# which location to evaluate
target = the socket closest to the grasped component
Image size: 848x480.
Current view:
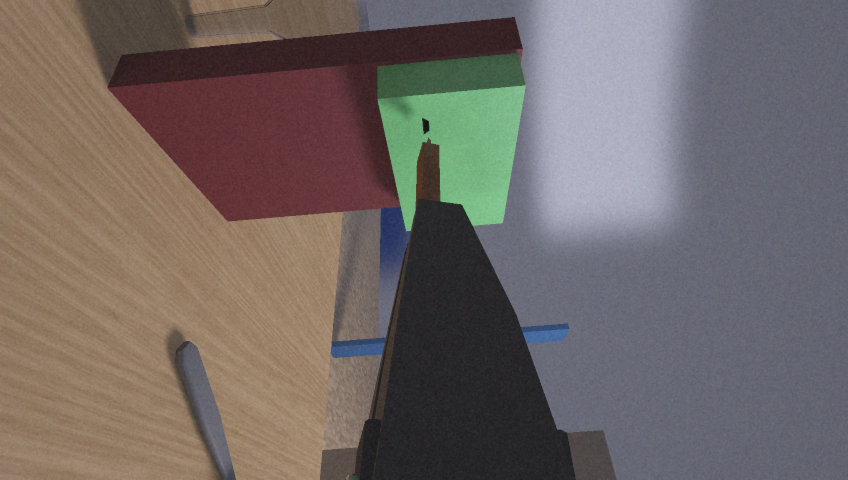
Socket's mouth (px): (426, 126)
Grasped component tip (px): (427, 144)
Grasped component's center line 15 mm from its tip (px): (427, 176)
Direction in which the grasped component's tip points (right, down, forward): [0.00, -0.79, 0.62]
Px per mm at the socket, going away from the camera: 2.3
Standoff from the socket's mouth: 5.8 mm
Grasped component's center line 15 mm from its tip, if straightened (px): (430, 181)
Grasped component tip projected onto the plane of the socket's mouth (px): (426, 130)
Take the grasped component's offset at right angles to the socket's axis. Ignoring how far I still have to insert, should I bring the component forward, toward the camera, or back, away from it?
I should bring it forward.
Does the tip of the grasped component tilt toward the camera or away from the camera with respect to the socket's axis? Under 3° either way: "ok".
Away
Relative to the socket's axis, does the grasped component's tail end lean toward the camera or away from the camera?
Toward
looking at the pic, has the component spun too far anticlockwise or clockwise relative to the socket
clockwise
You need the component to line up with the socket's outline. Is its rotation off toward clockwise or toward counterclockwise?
It's off toward clockwise.
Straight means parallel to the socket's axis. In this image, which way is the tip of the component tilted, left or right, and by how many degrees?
Right, 3 degrees
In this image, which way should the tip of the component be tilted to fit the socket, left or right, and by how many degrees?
Left, 3 degrees
